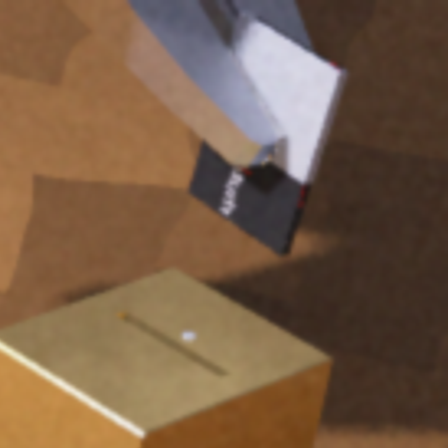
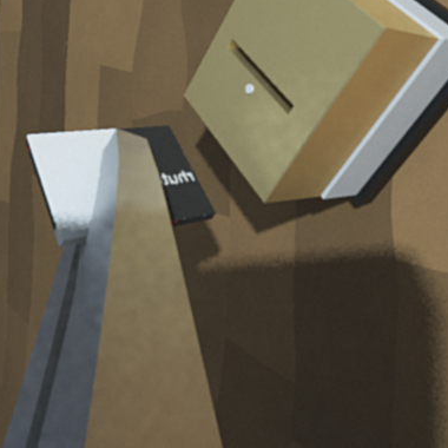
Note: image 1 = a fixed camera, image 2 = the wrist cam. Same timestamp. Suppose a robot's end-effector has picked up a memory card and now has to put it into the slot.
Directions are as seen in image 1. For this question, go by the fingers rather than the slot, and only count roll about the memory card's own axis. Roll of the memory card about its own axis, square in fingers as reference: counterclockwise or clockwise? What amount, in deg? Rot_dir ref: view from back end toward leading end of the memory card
0.1 deg clockwise
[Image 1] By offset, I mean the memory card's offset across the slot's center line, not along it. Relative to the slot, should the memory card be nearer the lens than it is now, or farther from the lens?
Nearer
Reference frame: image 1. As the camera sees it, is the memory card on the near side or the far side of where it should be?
the far side
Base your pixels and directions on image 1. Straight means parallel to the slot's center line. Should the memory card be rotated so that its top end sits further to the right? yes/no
no
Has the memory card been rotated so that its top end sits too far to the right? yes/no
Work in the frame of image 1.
yes
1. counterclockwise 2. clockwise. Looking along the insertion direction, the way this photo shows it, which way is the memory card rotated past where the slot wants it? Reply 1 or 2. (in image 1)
2
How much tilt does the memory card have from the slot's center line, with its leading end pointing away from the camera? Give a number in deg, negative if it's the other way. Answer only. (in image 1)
-3.8
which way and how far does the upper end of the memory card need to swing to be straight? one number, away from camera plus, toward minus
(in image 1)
-3.8°
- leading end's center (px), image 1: (237, 224)
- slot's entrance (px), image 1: (172, 343)
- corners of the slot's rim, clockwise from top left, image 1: (115, 314), (125, 311), (230, 373), (220, 377)
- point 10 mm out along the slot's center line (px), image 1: (181, 289)
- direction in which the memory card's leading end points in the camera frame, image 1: [-0.21, 0.80, 0.57]
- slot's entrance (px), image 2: (258, 74)
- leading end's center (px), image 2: (190, 169)
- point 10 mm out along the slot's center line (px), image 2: (225, 71)
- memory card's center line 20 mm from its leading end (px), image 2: (103, 180)
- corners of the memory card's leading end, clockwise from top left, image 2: (169, 125), (216, 212), (212, 219), (166, 131)
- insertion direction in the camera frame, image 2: [0.76, 0.04, 0.65]
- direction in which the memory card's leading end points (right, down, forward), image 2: [0.83, -0.03, 0.56]
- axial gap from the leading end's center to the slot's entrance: 12.8 mm
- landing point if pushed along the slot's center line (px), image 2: (233, 167)
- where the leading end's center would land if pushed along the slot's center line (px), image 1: (224, 293)
